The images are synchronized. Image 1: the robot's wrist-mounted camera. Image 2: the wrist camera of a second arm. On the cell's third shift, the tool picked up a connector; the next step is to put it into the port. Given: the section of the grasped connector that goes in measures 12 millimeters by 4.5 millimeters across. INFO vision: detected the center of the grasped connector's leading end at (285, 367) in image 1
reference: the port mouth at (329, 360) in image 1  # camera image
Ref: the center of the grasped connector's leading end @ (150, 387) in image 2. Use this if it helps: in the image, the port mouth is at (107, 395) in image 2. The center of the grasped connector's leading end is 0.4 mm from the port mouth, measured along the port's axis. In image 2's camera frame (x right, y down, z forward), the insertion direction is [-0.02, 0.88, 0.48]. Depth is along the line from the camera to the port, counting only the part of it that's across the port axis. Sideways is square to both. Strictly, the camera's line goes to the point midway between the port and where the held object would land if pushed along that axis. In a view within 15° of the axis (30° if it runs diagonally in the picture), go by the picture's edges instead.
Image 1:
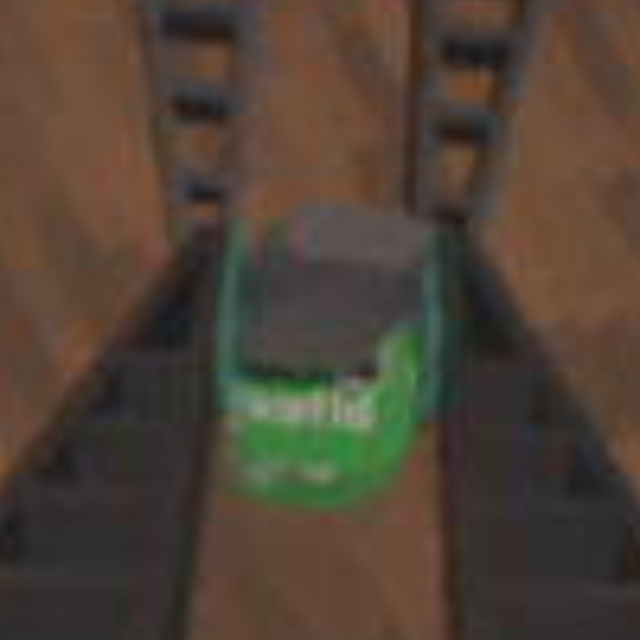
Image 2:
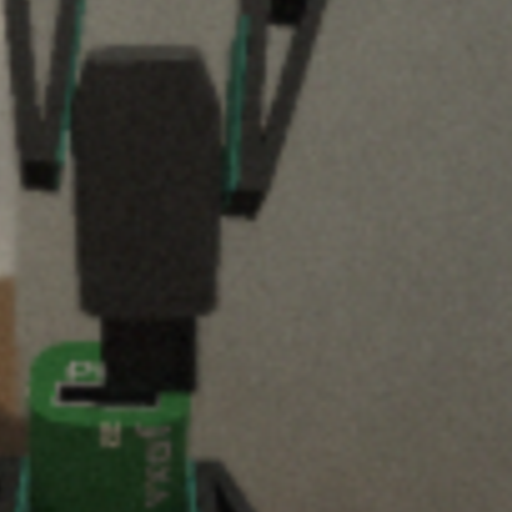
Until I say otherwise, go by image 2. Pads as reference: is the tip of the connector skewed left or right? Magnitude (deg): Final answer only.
right, 10 degrees
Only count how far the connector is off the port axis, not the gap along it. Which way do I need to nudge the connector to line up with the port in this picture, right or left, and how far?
Left, 5.4 mm
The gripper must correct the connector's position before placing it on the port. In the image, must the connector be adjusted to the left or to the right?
To the left
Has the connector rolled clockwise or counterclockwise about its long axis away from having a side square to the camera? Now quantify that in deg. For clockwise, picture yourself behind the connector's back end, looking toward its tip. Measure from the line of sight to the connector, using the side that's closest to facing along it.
0 degrees
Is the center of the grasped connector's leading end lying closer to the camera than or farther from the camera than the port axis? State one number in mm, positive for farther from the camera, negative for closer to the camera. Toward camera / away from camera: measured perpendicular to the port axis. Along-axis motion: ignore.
+1.6
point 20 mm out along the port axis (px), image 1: (353, 306)
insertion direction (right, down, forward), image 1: [-0.12, 0.49, 0.86]
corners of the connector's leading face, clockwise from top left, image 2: (103, 378), (196, 377), (197, 395), (102, 397)
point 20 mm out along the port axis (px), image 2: (109, 254)
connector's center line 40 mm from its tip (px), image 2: (144, 90)
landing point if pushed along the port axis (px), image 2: (149, 389)
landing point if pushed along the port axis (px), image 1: (284, 368)
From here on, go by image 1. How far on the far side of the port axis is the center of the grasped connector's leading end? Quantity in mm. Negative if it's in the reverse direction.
-3.2
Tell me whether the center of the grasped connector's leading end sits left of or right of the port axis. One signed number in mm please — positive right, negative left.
-4.6
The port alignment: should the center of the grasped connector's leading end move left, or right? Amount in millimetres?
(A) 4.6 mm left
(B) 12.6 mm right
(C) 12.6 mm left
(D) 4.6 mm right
D
